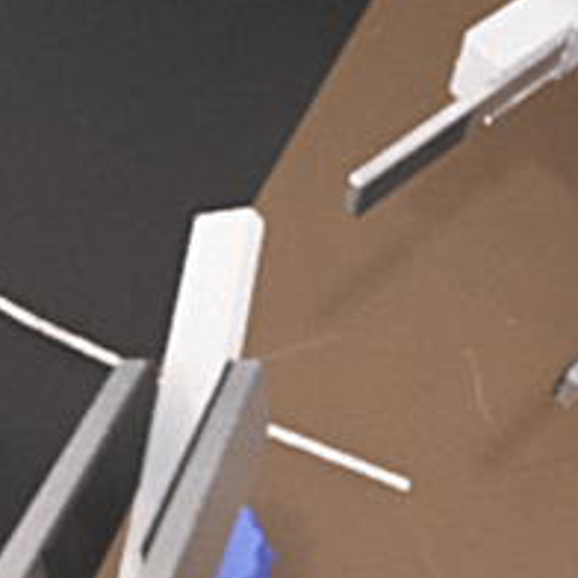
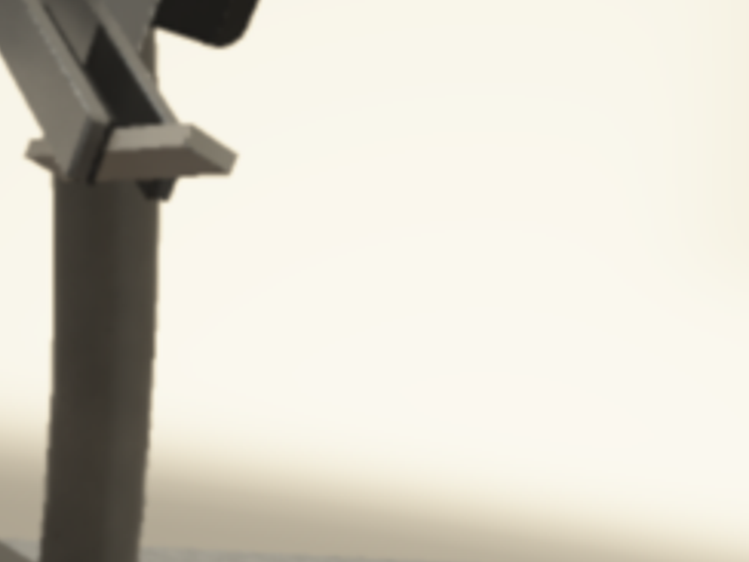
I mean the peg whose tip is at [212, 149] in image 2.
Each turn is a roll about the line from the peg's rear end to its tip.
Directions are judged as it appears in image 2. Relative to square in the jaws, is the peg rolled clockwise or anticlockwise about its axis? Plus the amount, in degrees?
clockwise, 16.8°
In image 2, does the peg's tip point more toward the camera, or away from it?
toward
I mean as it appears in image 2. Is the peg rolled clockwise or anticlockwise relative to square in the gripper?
clockwise
